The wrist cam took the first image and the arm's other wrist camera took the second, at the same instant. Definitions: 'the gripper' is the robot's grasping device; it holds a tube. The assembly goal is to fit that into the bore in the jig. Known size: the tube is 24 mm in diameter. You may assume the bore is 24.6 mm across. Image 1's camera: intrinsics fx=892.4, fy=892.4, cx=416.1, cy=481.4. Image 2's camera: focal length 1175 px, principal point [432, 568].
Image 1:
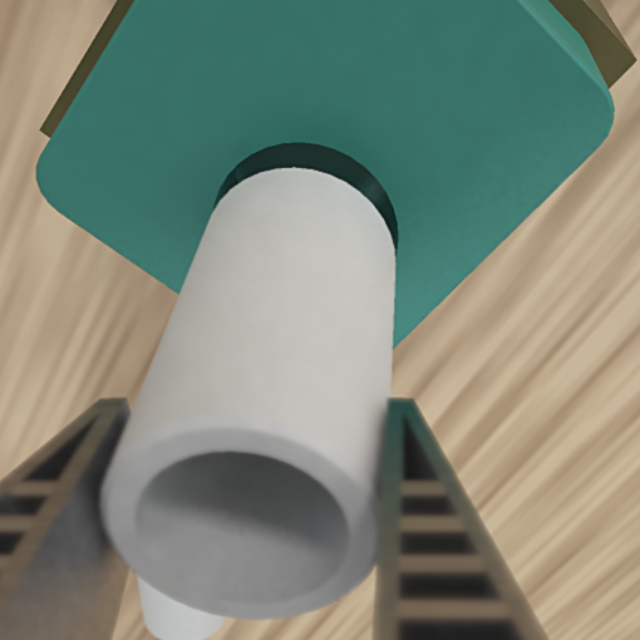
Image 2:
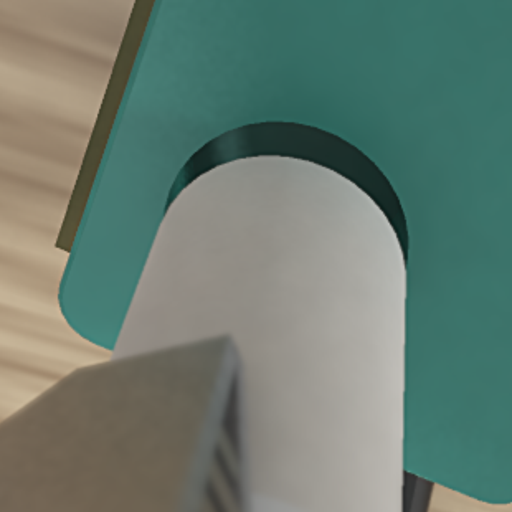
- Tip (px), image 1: [300, 261]
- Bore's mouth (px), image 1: [305, 235]
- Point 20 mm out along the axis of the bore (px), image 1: [289, 313]
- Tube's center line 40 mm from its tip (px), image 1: [257, 465]
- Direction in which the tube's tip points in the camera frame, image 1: [0.00, -0.66, 0.75]
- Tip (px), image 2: [280, 278]
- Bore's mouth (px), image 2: [286, 243]
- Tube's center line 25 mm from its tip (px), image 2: [252, 427]
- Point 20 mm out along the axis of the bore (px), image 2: [267, 347]
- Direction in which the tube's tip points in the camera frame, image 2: [-0.01, -0.66, 0.75]
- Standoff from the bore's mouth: 7.4 mm
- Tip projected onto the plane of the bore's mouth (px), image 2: [286, 243]
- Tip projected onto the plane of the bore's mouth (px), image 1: [305, 235]

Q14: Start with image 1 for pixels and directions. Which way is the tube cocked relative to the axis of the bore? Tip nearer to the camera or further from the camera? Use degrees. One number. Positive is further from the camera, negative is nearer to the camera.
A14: 0
